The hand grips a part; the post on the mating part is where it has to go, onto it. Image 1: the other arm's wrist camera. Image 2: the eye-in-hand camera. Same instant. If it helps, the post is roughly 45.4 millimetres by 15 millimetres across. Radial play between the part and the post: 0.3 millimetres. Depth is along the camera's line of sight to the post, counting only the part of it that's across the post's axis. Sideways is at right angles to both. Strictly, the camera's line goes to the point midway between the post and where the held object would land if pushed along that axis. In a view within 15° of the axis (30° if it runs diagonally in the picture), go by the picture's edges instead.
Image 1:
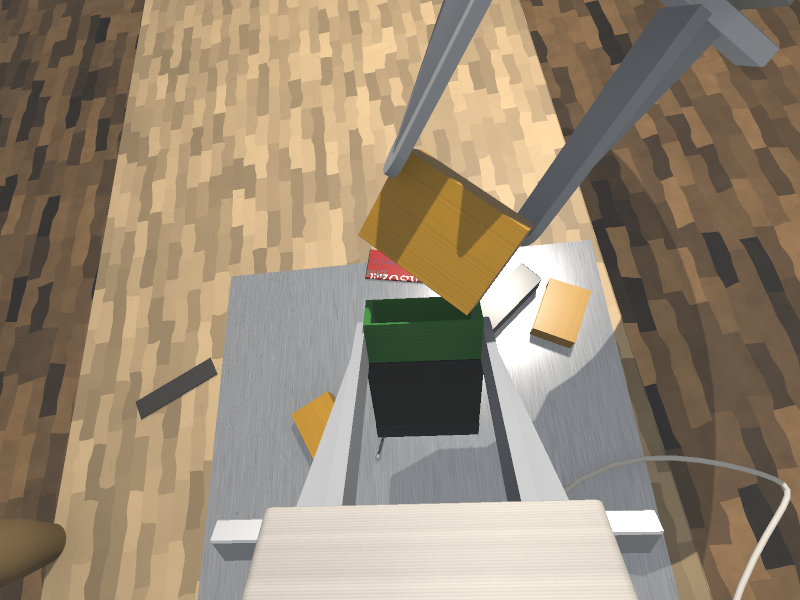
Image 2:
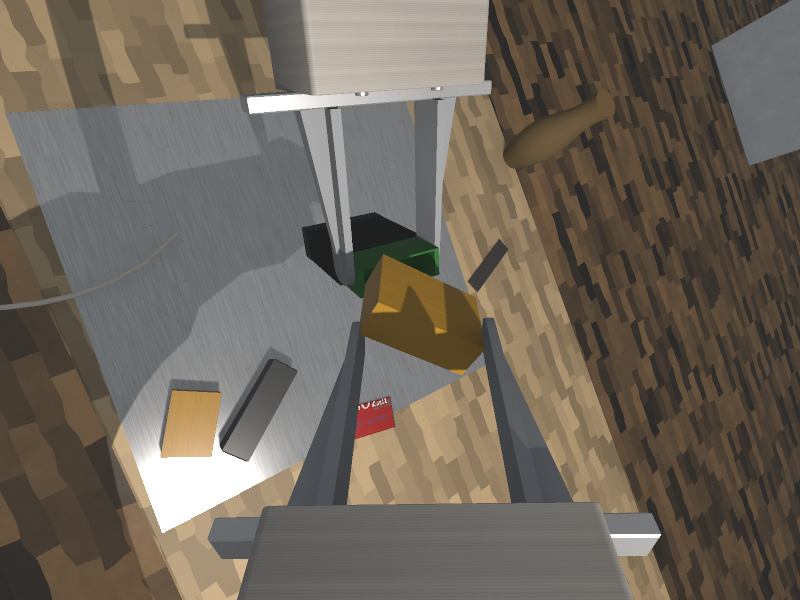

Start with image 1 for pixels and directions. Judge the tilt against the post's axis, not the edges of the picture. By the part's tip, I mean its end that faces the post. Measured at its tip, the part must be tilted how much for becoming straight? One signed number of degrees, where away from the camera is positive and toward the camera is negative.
+11°
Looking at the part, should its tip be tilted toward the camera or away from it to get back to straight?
away
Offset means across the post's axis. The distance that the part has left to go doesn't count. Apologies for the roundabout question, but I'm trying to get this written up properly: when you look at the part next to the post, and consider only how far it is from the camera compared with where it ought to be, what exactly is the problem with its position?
It's too far from the camera
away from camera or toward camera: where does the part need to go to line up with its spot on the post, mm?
toward camera, 2.8 mm
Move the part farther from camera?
No
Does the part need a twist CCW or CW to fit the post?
It needs a 29° twist CCW.
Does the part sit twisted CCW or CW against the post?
It sits twisted 29° CW.
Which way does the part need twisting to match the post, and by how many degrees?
Counterclockwise, 29°
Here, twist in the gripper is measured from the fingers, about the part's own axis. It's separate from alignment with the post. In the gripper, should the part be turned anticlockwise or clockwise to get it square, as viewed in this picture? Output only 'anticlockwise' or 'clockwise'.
anticlockwise
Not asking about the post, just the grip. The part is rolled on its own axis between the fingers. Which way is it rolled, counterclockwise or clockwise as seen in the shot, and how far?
Clockwise, 31°
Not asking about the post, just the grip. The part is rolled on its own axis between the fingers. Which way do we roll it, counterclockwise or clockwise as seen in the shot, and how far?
Counterclockwise, 31°
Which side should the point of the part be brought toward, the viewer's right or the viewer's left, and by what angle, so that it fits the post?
The viewer's right, 32°
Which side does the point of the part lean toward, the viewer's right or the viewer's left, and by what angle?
The viewer's left, 32°
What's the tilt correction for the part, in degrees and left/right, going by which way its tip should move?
32° right
